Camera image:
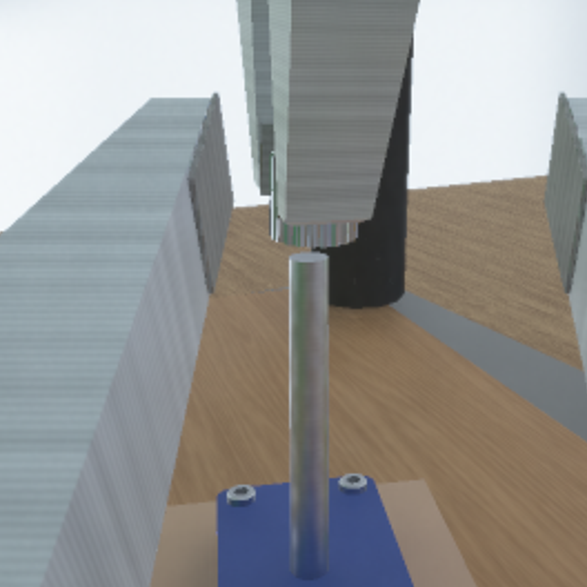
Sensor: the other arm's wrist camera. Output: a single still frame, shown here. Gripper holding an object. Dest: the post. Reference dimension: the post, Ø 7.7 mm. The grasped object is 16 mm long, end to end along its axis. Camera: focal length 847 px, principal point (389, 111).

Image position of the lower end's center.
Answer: (313, 234)

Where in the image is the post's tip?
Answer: (308, 257)

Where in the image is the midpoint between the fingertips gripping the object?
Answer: (308, 204)

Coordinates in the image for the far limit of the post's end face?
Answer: (308, 252)

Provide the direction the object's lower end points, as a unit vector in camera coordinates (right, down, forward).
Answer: [-0.04, 0.99, 0.14]

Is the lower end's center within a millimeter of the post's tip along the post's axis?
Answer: no

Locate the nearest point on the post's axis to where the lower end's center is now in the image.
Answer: (308, 233)

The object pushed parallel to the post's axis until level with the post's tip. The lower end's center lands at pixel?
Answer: (313, 258)

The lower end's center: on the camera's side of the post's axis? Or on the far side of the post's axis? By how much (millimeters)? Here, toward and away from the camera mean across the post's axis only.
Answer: 1.3 mm to the camera's side

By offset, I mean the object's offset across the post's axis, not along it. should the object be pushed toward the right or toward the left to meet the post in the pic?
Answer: toward the left

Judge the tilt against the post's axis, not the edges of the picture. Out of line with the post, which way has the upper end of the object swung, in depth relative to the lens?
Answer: Toward the lens

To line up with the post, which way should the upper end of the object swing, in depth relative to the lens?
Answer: Away from the lens
